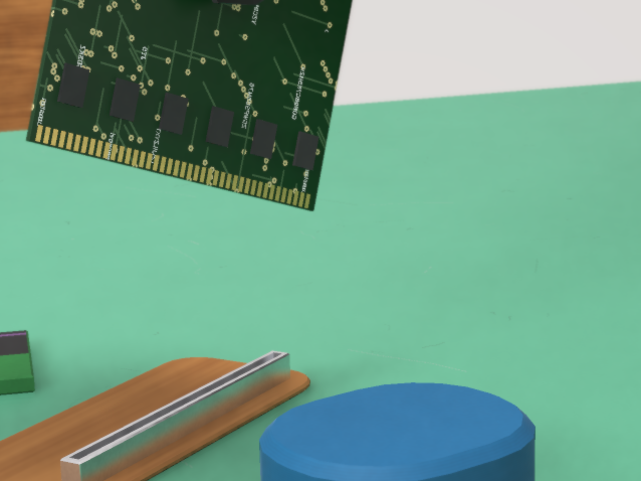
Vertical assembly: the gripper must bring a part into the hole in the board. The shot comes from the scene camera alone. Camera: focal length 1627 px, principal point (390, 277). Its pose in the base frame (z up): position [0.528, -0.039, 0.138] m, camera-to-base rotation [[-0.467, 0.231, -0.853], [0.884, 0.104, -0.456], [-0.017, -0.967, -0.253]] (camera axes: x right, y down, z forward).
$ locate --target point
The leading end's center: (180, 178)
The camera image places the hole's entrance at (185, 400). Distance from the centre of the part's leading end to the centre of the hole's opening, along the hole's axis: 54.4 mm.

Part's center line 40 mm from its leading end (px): (211, 13)
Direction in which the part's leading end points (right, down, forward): [-0.18, 0.98, -0.04]
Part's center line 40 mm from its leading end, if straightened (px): (172, 8)
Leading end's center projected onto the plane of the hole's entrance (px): (191, 397)
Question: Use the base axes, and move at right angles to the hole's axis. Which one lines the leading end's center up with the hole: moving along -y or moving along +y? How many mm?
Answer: 0 mm
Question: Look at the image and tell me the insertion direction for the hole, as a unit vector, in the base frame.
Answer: [0.00, 0.00, -1.00]
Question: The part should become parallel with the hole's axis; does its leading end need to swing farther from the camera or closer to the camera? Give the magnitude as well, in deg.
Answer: Farther, 15°
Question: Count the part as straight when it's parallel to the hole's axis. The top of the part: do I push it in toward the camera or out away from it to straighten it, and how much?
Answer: In toward the camera, 15 degrees
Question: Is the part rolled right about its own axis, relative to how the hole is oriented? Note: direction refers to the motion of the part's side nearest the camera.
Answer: No
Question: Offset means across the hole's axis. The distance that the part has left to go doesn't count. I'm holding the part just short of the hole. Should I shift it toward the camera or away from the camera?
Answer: I should shift it toward the camera.
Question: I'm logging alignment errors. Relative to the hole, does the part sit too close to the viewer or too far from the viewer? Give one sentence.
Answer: It sits too far from the viewer.
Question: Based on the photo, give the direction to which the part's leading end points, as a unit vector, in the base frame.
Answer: [0.34, -0.04, -0.94]
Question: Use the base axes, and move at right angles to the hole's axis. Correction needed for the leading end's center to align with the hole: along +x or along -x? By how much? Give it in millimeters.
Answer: +x, 3 mm
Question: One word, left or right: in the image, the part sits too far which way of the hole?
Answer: right
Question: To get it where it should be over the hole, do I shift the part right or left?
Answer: left
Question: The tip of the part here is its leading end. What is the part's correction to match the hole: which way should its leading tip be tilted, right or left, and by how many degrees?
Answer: Right, 13 degrees
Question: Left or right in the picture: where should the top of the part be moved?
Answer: Left
